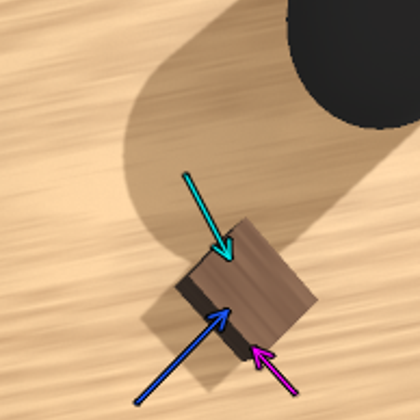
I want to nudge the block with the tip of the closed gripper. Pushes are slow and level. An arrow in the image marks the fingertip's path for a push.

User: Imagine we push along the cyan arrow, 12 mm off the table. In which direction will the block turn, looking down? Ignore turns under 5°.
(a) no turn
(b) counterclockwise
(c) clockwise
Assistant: a
